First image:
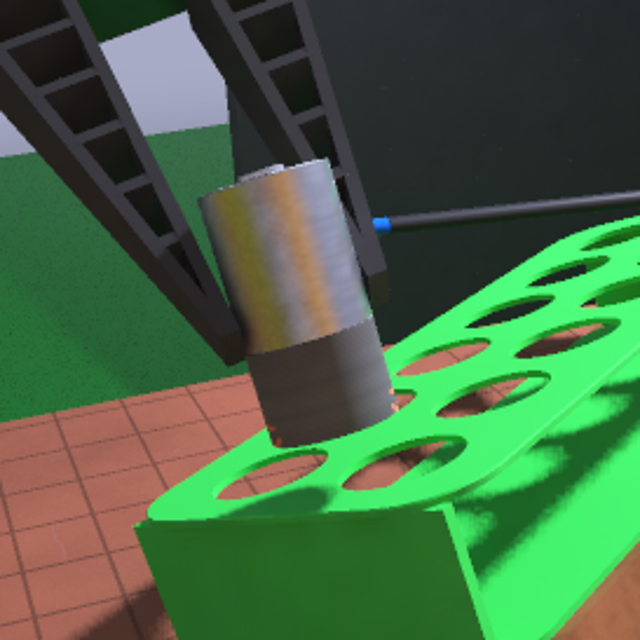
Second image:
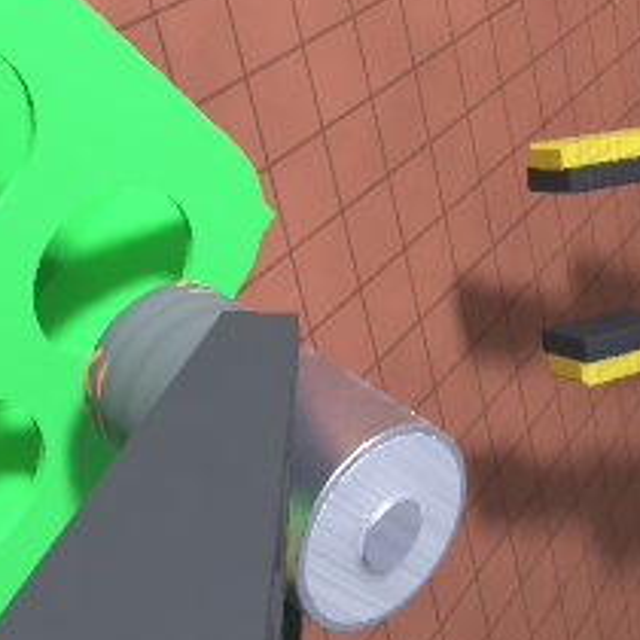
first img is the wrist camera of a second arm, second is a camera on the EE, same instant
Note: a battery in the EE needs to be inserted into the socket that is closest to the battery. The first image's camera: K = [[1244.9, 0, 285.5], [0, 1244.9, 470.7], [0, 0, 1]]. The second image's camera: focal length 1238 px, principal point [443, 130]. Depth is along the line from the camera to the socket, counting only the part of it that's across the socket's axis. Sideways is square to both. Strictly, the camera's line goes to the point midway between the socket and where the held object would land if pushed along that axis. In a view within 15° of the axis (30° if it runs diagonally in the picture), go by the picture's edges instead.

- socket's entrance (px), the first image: [402, 461]
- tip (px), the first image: [335, 427]
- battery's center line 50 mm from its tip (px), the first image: [261, 177]
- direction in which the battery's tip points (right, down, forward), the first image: [0.29, 0.94, 0.20]
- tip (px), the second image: [165, 365]
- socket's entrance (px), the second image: [117, 272]
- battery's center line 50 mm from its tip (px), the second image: [387, 529]
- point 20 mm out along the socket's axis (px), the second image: [197, 325]
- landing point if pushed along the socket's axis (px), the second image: [121, 334]
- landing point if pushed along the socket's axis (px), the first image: [353, 480]
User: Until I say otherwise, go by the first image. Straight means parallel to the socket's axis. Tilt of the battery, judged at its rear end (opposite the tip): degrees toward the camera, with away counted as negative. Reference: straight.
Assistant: -4°
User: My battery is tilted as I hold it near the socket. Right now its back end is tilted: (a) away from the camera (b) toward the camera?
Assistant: a
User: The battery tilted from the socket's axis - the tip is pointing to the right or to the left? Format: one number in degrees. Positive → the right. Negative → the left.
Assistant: -2
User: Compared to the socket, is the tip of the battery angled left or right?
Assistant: Left.
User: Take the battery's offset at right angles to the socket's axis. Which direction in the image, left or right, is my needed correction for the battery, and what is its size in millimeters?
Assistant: Right, 10 mm
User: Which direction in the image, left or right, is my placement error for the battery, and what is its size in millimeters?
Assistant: Left, 10 mm
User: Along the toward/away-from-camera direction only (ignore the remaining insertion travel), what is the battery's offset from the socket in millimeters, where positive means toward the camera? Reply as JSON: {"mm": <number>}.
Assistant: {"mm": 1}
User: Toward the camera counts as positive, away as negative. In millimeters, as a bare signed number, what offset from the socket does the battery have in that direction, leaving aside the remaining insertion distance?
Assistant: 1
